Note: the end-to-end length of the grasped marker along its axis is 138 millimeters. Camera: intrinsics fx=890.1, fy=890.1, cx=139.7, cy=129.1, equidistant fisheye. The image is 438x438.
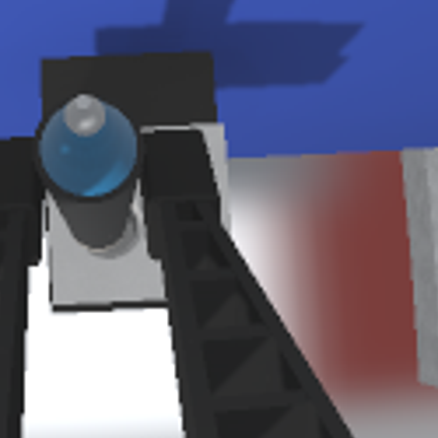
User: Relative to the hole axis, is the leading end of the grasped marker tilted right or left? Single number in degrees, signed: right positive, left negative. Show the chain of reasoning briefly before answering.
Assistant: Leading end at (98, 224)
50 mm back along its center line: (95, 202)
If it were straight, that would be at (95, 202)
The difference has a component of 0.2 px left
At about 5.15 px/mm, that's 0.2 / 5.15 = 0.0 mm
Its back end leans asin(0.0 / 50) = 0° that way
Answer: 0
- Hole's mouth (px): (108, 225)
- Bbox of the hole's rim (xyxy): [80, 196, 137, 253]
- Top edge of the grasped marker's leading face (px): (98, 200)
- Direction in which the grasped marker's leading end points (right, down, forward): [-0.04, 0.19, 0.98]
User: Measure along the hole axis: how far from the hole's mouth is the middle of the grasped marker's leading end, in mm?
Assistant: Hard to tell when looking along the axis: about 0 to 10 mm. A look from the side would settle it.
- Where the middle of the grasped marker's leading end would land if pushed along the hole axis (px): (98, 224)
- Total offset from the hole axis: 2.7 mm
